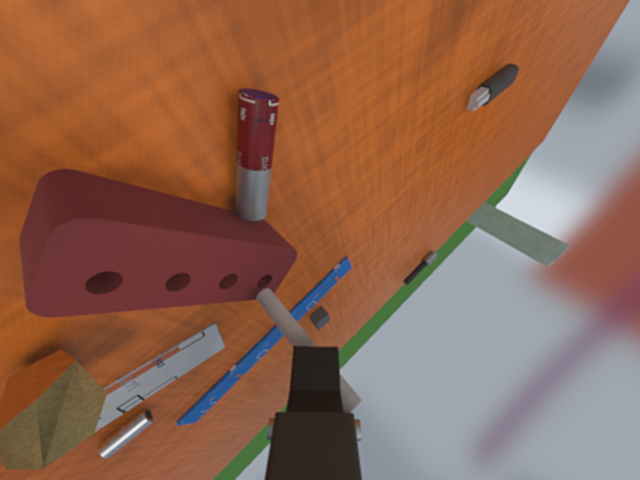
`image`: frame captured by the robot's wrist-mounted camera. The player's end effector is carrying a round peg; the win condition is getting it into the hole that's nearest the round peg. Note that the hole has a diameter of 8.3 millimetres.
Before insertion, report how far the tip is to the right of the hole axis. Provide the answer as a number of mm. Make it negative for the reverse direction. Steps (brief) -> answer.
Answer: Tip at x=263, y=294, hole at x=264, y=281
Gap along the axis ≈ 5.8 mm
Pushed straight in, it lands at x=256, y=286
Its miss has a component of 9.4 px to the left
Scale that way ≈ 2.2 px/mm
Offset = 9.4 / 2.2 = 4.3 mm
Answer: -4.3
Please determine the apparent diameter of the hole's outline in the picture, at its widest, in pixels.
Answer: 18 px
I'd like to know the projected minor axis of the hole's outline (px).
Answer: 9 px
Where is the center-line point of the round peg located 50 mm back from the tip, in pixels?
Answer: x=338, y=388
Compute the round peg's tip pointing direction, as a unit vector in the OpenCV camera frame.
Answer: [-0.65, -0.57, 0.51]
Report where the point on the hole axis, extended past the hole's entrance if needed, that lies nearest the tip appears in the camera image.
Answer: x=271, y=289
